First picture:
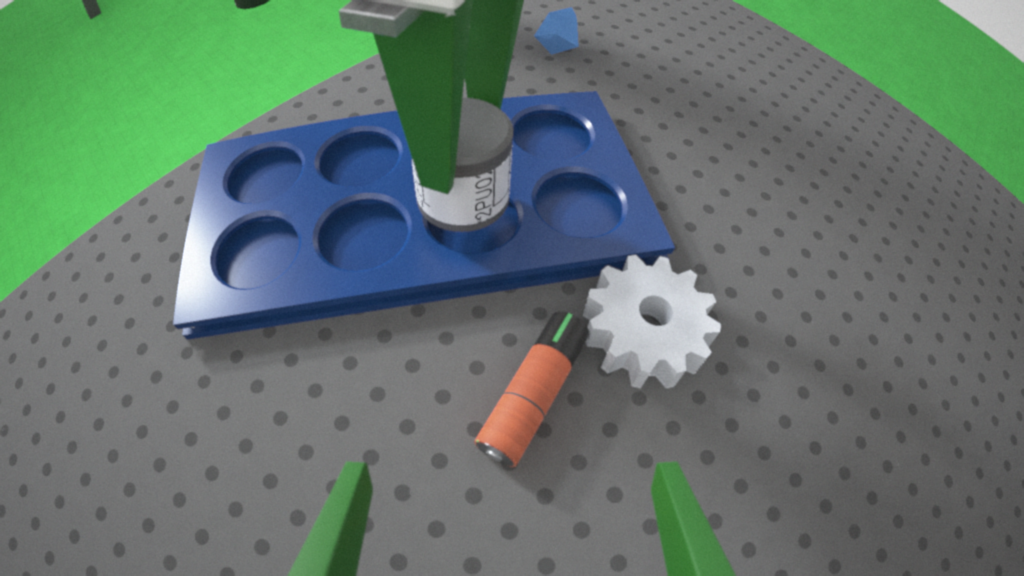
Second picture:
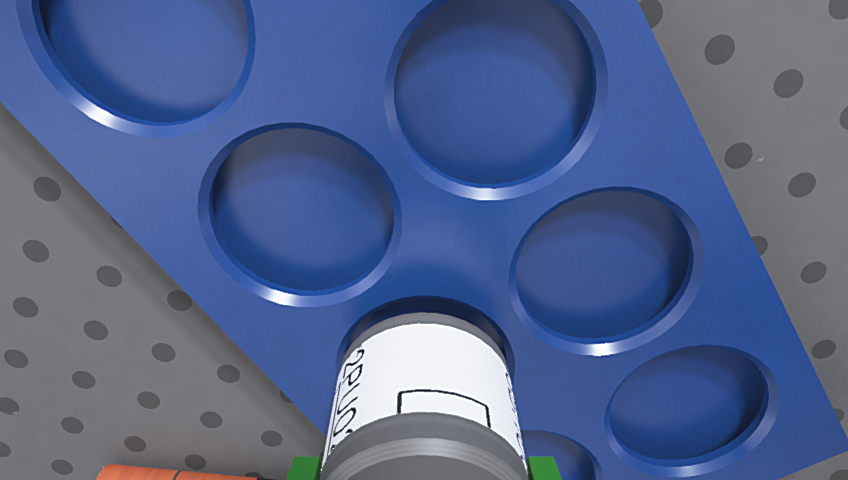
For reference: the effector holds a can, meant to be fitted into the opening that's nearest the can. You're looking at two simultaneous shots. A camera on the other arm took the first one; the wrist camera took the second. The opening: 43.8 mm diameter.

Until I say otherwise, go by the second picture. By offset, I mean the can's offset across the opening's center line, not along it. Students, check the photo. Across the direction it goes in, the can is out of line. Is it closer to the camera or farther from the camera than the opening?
Closer
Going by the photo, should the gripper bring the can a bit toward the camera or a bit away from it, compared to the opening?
A bit away from the camera, 5 mm.
